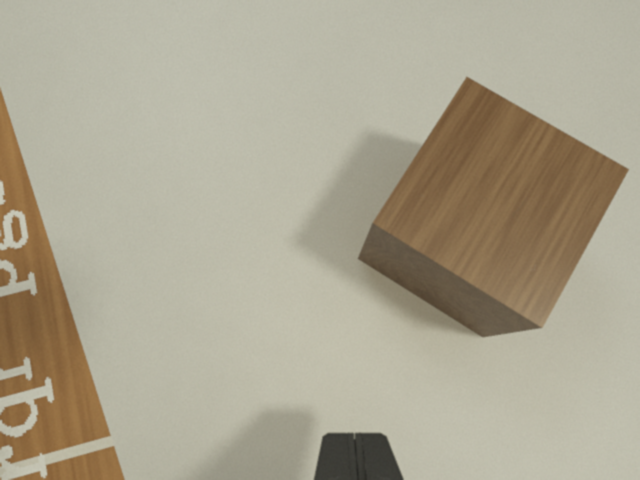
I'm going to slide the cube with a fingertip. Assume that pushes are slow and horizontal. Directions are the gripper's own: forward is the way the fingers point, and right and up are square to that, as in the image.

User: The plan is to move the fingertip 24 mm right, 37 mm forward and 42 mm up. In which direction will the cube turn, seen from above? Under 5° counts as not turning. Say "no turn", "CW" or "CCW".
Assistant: CW

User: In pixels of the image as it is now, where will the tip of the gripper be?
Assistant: (439, 218)

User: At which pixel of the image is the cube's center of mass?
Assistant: (475, 219)

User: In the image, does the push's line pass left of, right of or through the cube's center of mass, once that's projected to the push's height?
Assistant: Left of it
